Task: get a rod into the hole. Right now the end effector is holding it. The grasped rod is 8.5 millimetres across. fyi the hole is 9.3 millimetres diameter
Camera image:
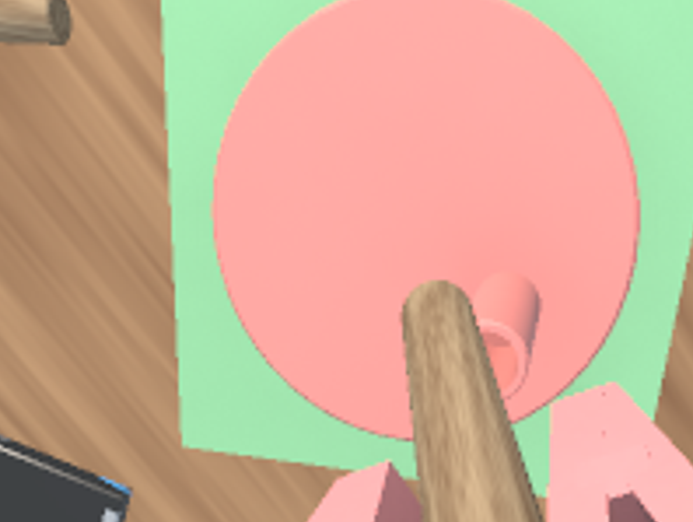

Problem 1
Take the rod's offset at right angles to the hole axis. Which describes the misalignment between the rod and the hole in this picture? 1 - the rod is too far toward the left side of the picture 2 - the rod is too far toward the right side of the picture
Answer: 1
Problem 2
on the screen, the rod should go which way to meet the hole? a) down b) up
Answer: a
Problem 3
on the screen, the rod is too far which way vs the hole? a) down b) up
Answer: b
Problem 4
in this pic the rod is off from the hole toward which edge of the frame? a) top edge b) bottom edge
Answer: a
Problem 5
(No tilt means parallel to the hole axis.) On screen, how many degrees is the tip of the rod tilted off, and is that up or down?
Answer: 3.4°, up
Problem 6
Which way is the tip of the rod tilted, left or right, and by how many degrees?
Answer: Left, 11.7 degrees
